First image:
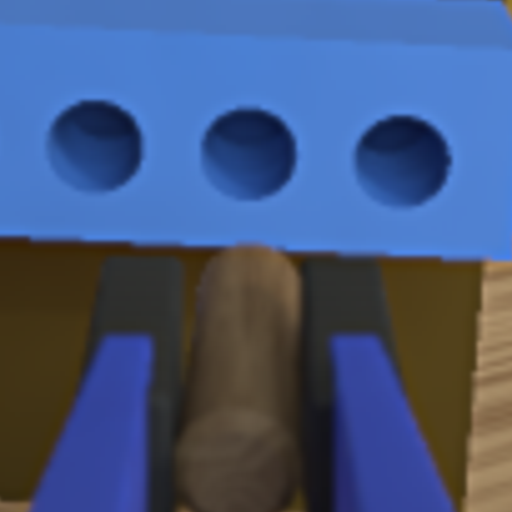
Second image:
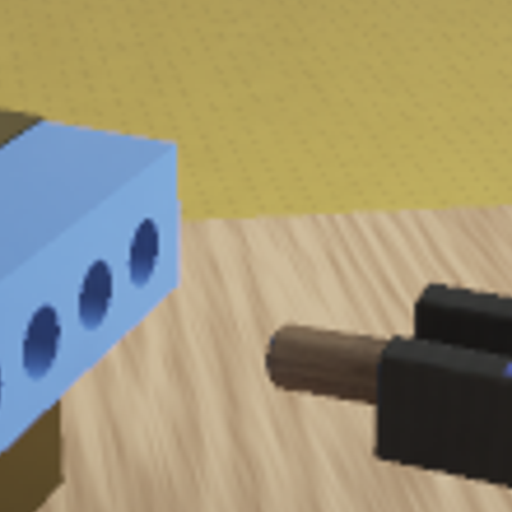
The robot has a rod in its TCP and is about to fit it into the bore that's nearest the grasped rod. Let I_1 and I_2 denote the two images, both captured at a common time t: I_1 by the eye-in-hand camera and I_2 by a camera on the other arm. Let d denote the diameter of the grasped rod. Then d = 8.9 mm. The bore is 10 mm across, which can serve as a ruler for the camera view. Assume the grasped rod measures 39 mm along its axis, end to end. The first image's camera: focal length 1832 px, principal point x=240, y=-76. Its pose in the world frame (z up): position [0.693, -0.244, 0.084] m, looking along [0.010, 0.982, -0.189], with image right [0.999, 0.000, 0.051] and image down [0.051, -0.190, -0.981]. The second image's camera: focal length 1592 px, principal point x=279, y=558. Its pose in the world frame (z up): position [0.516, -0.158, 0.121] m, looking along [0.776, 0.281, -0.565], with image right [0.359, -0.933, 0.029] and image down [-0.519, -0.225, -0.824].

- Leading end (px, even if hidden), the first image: x=250, y=287
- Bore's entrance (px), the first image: x=248, y=154
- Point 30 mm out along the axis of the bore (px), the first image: x=250, y=263
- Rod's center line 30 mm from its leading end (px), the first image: x=240, y=424
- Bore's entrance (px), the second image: x=95, y=295
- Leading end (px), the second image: x=275, y=354
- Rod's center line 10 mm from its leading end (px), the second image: x=344, y=366
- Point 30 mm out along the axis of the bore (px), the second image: x=298, y=336
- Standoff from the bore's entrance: 26.7 mm
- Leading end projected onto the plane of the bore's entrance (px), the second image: x=97, y=318
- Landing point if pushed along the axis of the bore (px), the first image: x=248, y=187
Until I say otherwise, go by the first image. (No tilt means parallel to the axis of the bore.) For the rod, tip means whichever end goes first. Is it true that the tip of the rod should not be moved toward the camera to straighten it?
No
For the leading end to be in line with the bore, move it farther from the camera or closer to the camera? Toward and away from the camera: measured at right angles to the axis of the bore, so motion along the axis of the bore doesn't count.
Closer
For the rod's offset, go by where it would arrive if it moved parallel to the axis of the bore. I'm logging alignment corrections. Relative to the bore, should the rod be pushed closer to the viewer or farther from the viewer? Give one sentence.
It should be pushed closer to the viewer.
